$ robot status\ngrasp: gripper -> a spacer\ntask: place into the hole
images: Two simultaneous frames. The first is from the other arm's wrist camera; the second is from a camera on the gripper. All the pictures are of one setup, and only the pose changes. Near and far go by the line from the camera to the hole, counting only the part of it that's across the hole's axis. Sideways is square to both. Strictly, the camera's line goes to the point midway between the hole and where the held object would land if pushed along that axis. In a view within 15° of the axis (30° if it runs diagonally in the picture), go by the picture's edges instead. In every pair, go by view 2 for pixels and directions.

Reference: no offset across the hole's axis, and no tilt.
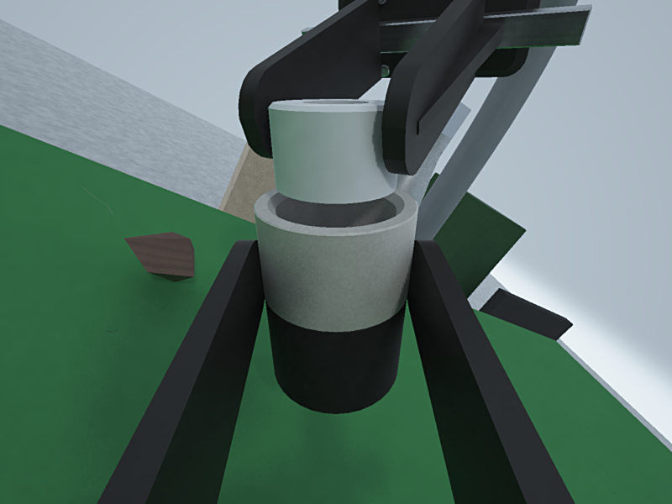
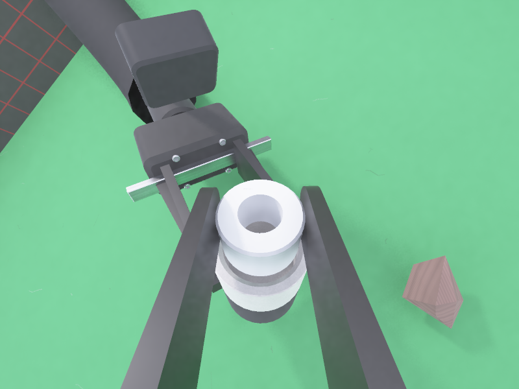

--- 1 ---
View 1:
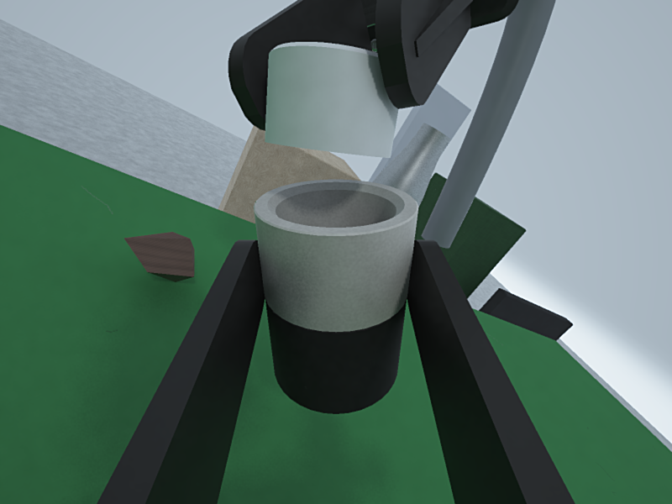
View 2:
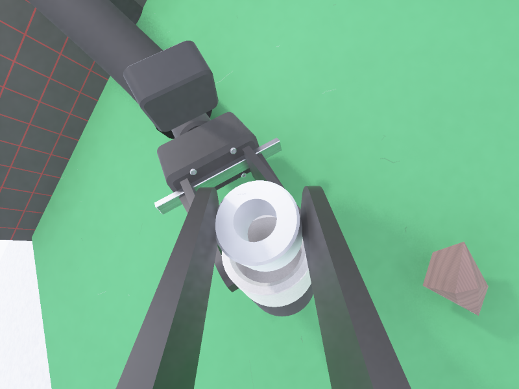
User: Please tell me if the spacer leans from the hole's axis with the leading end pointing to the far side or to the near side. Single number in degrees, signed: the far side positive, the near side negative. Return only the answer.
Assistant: 10
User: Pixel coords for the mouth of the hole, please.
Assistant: [266, 245]
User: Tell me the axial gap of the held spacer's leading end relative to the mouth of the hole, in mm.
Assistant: 13.8

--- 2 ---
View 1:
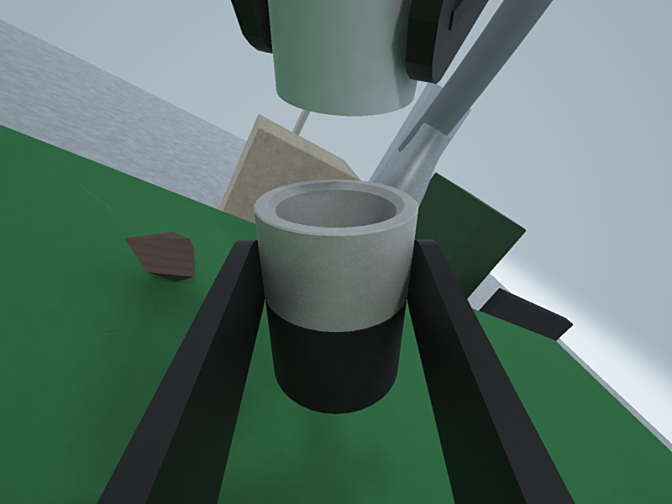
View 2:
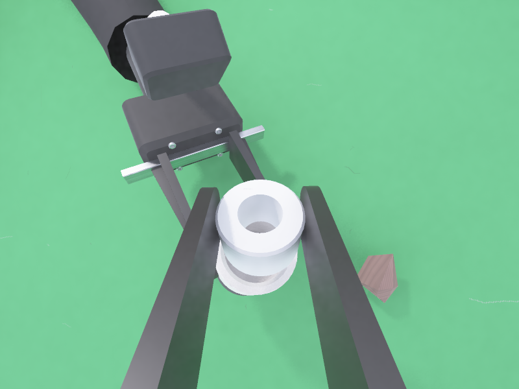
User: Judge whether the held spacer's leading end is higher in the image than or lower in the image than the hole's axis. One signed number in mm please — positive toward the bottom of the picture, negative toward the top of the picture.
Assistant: 0.5
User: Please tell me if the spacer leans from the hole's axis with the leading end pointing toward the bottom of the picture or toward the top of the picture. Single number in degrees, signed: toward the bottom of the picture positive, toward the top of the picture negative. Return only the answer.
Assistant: 14
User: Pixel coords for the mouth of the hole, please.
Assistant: [256, 248]
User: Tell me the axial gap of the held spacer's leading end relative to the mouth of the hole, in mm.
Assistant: 28.0

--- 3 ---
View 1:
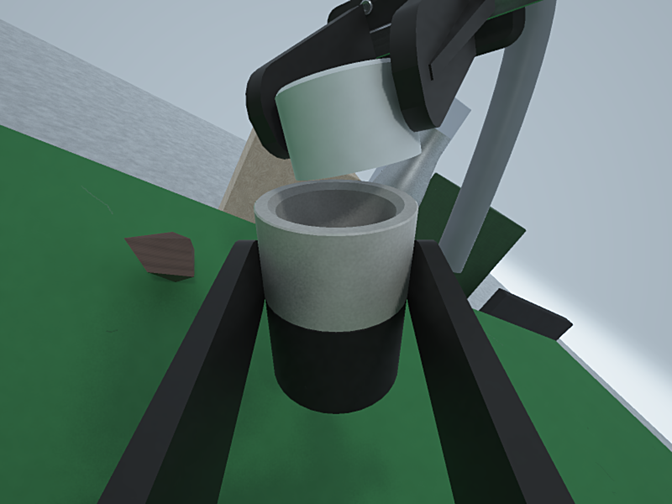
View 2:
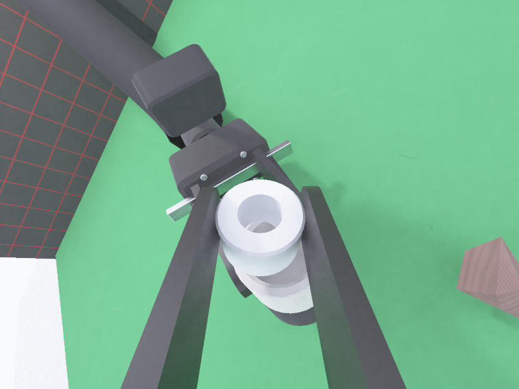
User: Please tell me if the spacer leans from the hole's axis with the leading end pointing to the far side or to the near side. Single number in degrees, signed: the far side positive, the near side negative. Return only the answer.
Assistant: 7
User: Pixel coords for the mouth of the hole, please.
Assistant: [278, 245]
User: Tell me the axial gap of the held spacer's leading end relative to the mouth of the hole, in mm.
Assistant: 10.4

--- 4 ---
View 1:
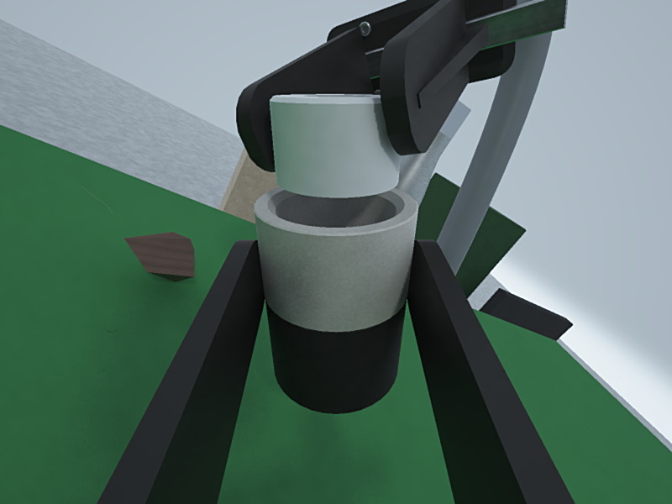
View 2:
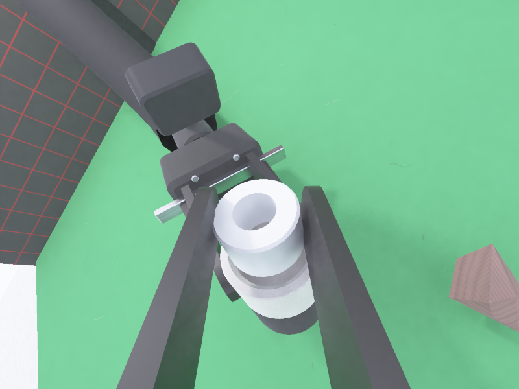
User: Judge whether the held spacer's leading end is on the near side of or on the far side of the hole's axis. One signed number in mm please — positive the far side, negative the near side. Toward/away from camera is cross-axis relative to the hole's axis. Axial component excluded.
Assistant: 0.1
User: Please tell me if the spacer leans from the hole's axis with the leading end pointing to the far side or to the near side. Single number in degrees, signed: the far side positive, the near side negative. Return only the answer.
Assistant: 0
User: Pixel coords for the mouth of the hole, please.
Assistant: [269, 245]
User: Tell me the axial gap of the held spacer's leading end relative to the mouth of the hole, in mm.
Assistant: 6.2
